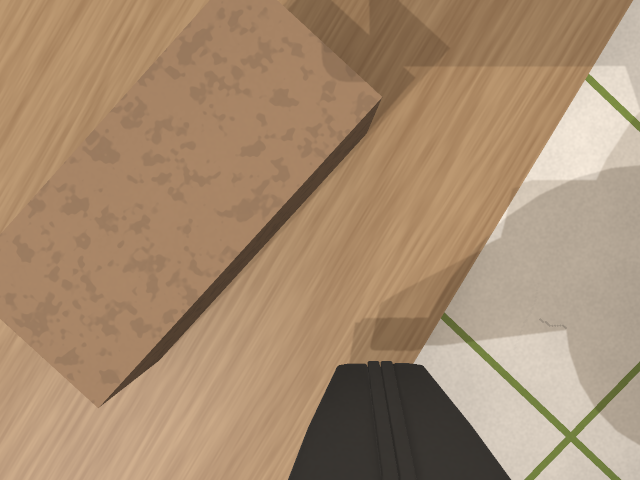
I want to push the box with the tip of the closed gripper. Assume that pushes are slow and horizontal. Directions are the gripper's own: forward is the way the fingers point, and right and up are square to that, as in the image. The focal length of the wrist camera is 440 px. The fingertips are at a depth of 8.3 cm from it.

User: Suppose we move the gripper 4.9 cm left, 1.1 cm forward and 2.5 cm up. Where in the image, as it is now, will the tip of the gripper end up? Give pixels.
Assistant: (119, 234)

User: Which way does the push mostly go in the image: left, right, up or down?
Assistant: left

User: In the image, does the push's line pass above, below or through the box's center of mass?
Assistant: Below it

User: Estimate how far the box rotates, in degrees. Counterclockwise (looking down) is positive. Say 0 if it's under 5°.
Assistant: -40

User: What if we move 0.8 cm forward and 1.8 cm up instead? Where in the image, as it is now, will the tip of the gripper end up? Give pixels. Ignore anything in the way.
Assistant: (378, 274)
